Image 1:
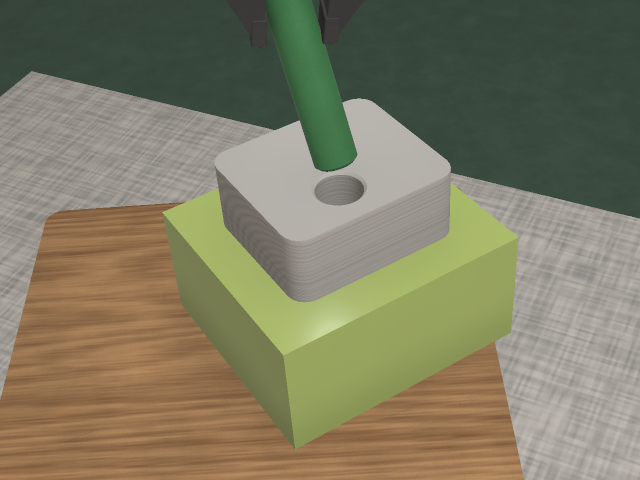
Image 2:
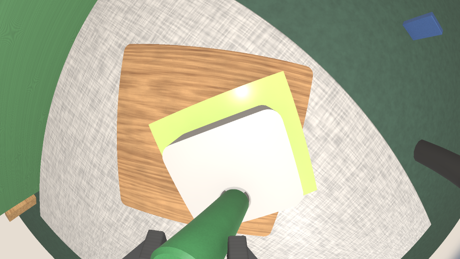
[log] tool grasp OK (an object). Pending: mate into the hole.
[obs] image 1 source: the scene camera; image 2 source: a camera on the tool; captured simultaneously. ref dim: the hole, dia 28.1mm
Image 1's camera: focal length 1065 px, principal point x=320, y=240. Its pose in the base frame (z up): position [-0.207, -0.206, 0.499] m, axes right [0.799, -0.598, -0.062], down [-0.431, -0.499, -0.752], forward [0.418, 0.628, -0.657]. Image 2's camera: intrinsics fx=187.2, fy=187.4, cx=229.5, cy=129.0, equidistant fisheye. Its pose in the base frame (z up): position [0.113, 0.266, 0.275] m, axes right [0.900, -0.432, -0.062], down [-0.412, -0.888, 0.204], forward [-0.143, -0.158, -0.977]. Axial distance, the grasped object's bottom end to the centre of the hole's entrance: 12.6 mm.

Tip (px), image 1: x=336, y=162
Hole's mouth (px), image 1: x=339, y=187
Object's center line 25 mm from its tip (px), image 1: x=324, y=122
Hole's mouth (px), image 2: x=234, y=200
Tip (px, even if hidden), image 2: x=234, y=202
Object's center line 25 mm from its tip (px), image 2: x=227, y=212
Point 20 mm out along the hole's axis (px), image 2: x=233, y=213
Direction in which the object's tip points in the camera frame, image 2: [0.23, 0.09, 0.97]
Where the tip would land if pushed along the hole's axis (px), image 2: x=235, y=195
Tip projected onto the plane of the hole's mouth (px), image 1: x=337, y=180
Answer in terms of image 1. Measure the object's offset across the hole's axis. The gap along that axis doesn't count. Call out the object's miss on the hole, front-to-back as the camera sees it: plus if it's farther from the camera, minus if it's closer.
+7 mm
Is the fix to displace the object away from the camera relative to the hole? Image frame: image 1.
No
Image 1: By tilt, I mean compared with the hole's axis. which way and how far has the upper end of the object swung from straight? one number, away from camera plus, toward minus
+14.8°
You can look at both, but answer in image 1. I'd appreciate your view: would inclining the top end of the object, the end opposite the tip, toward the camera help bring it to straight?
Yes
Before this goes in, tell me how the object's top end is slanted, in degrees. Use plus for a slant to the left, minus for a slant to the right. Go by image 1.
+12.5°
